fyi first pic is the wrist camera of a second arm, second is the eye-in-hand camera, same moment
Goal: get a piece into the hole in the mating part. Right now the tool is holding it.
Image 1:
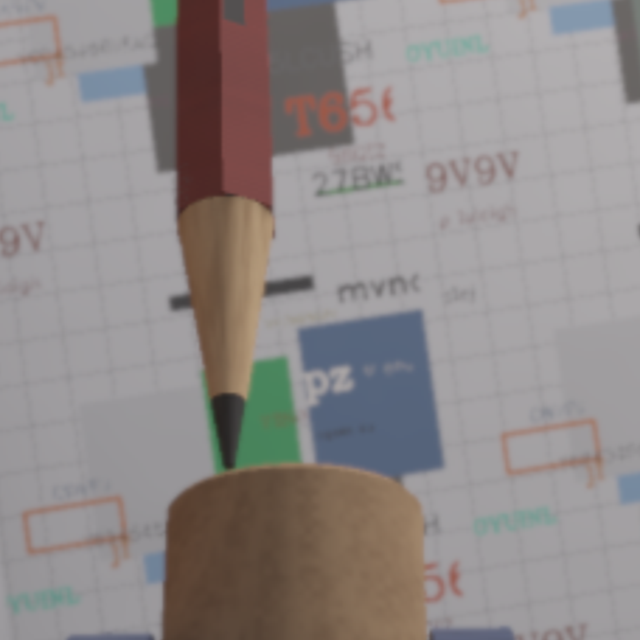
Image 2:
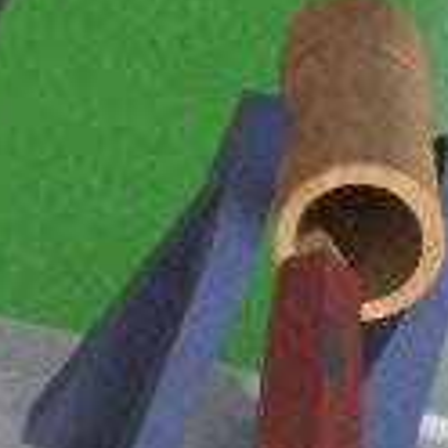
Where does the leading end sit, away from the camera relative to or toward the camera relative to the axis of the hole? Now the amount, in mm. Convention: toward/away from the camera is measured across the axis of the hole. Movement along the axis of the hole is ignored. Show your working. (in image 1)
Image 1: leading end at [228, 466], hole at [295, 509]
Image 2: leading end at [318, 228], hole at [358, 243]
Let g be the gap along the axis, d the offset away from image 1's camera, and s the offset to the right in image 1
s ≈ -4.4 mm
In image 1 it looks 2.8 mm out along the axis: 0.94 g - 0.35 d - 0.01 s = 2.8
In image 2 it looks -1.6 mm out along the axis: 0.41 g - 0.89 d + 0.22 s = -1.6
Solving: g = 3.9 mm, d = 2.5 mm
Final answer: Away, 2.5 mm
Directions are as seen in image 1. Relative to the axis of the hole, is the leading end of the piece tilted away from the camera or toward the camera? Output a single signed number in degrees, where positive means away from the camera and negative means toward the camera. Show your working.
Leading end at [228, 466]
30 mm back along its center line: [224, 117]
If it were straight, that would be at [239, 89]
The difference has a component of 25.6 px away from the camera
At about 6.85 px/mm, that's 25.6 / 6.85 = 3.7 mm
Its back end leans asin(3.7 / 30) = 7° that way, so its leading end points toward the camera
Final answer: -7
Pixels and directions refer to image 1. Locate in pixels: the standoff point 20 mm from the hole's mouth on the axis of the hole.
[297, 236]
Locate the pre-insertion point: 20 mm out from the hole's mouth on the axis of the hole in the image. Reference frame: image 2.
[361, 335]
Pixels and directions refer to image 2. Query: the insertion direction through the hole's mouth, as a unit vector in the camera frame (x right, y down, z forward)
[-0.04, -0.32, 0.95]
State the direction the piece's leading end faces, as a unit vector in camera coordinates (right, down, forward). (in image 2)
[-0.02, -0.19, 0.98]
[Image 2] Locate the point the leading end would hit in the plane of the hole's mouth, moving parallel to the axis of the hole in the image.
[318, 211]
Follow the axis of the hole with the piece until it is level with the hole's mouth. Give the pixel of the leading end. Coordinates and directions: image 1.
[227, 522]
